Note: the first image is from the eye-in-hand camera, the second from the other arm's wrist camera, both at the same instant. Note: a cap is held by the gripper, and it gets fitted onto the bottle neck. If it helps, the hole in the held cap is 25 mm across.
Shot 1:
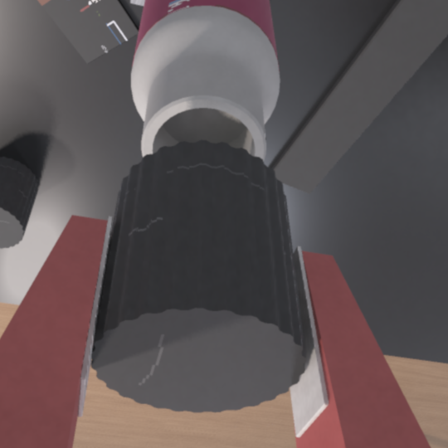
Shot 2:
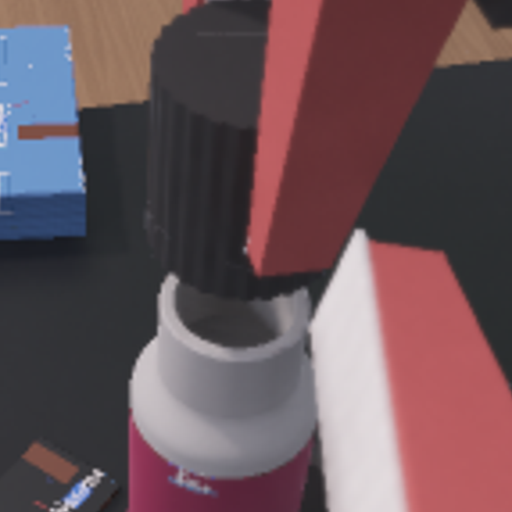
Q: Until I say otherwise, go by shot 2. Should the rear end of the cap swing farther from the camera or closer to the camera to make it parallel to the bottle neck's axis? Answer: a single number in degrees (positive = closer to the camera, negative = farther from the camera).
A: 0
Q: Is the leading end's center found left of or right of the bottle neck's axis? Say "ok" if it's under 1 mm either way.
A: ok
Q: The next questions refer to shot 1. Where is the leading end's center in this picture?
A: (201, 209)
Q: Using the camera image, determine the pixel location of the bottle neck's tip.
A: (203, 152)
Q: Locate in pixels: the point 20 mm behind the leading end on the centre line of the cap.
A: (199, 305)
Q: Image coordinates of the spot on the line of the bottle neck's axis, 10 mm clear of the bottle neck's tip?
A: (202, 188)
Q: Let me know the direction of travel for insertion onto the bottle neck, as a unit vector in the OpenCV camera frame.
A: [0.02, -0.78, 0.62]
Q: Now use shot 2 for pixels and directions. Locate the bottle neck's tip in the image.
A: (235, 301)
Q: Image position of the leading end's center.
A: (243, 229)
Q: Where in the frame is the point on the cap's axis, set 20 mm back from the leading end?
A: (254, 122)
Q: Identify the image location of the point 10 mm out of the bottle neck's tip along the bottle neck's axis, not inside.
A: (240, 255)
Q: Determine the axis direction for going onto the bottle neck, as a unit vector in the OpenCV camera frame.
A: [-0.03, 0.67, 0.74]
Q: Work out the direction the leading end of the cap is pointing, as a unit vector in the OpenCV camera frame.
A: [-0.03, 0.67, 0.74]
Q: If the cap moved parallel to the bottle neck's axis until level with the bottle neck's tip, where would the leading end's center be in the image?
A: (235, 300)
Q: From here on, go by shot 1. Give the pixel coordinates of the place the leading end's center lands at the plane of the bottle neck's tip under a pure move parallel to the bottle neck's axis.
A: (203, 152)
